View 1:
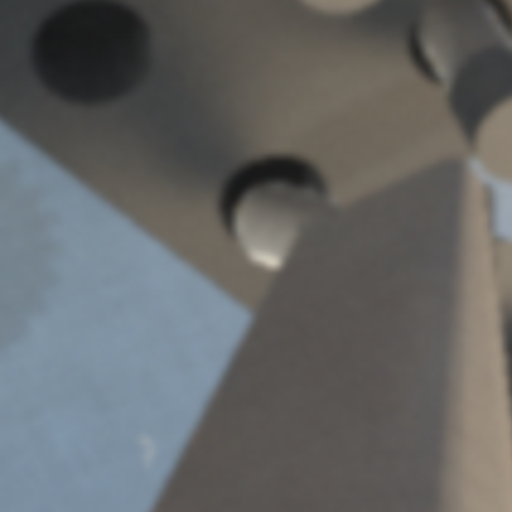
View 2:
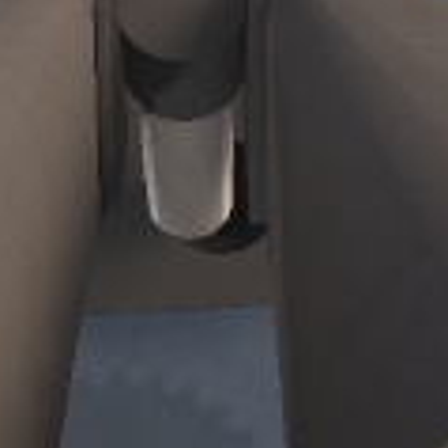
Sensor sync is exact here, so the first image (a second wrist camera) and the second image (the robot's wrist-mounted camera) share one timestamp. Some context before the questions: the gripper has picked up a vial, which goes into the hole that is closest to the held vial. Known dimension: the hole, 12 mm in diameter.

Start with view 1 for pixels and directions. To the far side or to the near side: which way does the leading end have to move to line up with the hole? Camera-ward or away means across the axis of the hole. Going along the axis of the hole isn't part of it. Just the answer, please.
Far side
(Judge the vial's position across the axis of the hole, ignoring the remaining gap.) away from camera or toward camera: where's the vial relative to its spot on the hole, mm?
toward camera, 3 mm
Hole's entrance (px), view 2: x=221, y=196
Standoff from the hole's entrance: 6 mm
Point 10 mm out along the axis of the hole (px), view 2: x=221, y=206
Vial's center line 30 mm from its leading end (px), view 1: x=452, y=280
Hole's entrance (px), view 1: x=273, y=201
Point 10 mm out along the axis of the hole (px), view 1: x=292, y=255
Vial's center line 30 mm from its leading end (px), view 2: x=183, y=48
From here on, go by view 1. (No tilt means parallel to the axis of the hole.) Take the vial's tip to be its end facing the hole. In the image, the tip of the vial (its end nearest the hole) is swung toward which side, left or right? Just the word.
left
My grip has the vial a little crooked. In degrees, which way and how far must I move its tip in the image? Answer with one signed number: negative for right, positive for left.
-28°
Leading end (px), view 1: x=266, y=219
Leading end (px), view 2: x=190, y=204
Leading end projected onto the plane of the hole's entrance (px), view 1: x=255, y=185
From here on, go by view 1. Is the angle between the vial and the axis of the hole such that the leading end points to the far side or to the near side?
Far side
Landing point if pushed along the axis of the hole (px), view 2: x=191, y=198
